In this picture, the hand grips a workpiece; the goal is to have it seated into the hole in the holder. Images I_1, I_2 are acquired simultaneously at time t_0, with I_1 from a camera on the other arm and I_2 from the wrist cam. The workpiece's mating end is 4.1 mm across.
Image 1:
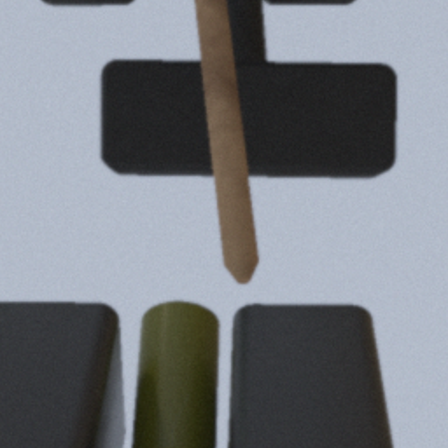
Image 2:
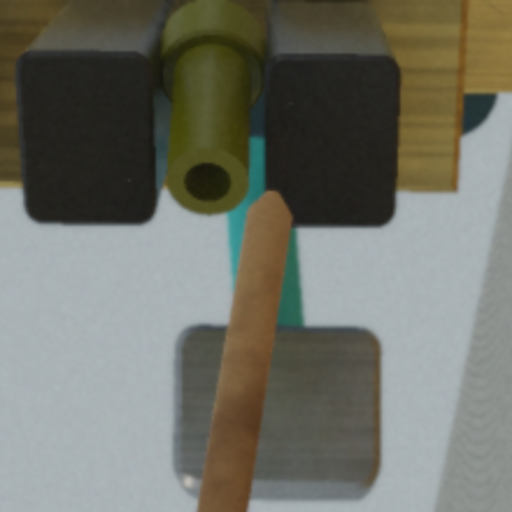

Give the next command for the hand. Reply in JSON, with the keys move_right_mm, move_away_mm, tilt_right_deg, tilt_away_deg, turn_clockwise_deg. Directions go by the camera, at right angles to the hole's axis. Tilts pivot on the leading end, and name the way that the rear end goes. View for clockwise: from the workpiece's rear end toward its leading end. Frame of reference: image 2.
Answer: {"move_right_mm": -6.1, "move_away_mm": 6.9, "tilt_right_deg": 6, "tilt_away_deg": -8, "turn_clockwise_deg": 0}
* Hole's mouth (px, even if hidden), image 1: (180, 324)
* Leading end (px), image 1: (243, 280)
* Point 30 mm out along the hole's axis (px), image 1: (191, 117)
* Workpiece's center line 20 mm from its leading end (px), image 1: (226, 137)
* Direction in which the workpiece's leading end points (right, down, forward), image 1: [0.10, 0.88, -0.47]
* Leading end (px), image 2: (272, 197)
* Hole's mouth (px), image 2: (207, 182)
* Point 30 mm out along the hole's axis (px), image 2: (198, 398)
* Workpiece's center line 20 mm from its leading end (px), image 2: (244, 370)
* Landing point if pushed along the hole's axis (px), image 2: (272, 124)
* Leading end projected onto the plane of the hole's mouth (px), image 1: (242, 361)
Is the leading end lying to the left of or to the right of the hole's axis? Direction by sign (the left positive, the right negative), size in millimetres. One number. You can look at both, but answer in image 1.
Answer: -6.6
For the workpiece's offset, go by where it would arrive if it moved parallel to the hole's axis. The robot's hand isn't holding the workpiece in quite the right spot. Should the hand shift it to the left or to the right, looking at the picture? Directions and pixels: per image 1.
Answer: It should shift it to the left.
